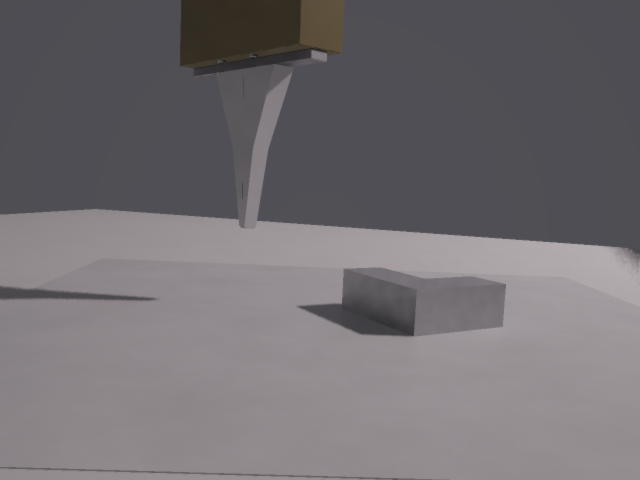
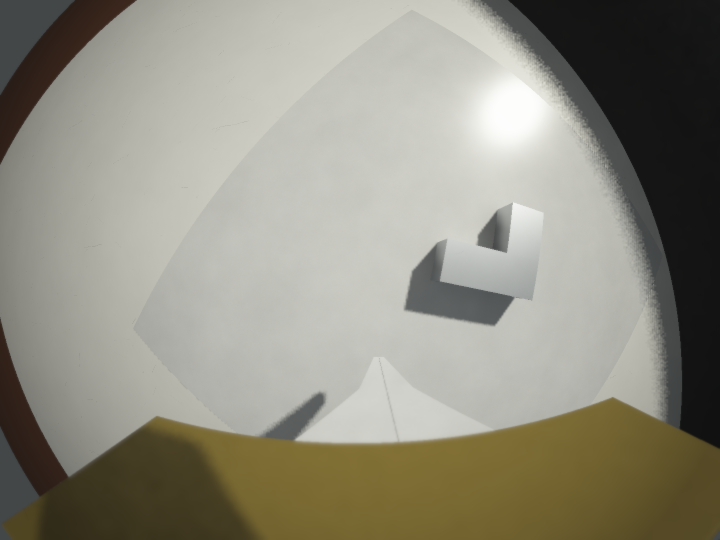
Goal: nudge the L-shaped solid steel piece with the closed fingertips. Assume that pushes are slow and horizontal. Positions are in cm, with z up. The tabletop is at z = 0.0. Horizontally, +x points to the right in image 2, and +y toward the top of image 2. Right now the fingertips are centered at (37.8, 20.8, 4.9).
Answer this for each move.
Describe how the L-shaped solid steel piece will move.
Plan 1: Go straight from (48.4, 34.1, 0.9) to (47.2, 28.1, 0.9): It slides along with almost no turn.
